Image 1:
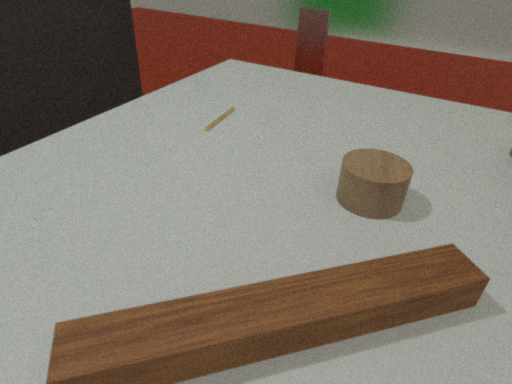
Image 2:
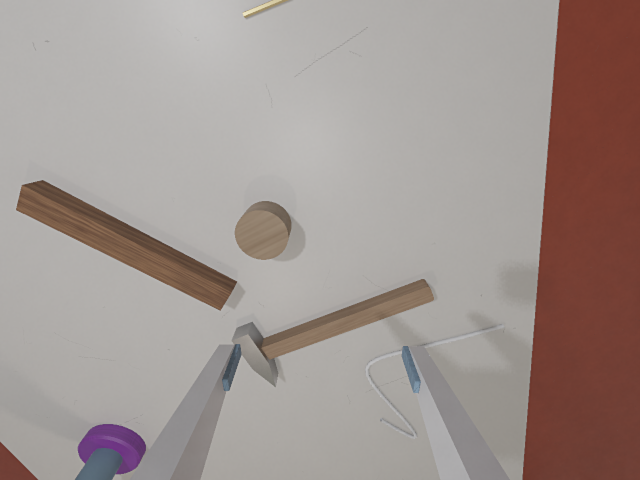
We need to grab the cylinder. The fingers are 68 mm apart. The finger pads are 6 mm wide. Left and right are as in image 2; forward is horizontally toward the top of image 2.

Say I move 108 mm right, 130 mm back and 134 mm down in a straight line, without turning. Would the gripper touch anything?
No.
